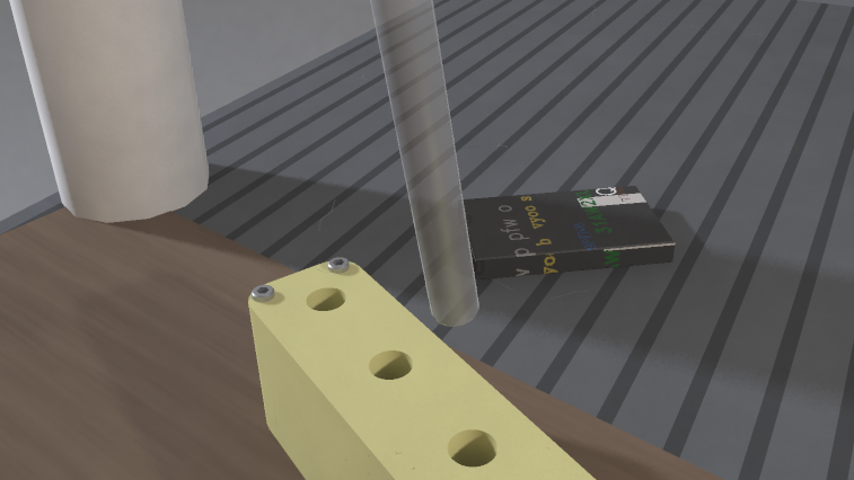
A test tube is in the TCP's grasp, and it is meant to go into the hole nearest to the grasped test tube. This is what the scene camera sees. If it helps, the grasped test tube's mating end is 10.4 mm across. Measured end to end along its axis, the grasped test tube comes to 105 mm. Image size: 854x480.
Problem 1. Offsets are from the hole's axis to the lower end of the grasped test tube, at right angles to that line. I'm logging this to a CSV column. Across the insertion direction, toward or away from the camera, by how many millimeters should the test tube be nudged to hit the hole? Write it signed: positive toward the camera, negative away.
1.9
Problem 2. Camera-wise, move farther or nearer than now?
Nearer
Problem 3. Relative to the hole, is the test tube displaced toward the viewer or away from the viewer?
Away from the viewer
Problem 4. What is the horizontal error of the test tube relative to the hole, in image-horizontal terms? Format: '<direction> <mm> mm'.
left 3.5 mm
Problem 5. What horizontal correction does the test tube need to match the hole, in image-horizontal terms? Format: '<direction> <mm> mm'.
right 3.5 mm
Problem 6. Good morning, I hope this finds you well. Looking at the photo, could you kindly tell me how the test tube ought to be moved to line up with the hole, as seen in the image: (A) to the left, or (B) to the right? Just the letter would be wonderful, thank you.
B
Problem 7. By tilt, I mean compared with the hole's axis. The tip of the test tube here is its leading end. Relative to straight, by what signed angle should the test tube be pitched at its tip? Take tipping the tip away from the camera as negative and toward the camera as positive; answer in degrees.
+6°
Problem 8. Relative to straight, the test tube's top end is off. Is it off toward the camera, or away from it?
toward
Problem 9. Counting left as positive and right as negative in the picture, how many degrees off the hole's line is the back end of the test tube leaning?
7°
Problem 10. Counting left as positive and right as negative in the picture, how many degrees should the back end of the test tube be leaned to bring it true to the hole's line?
-7°
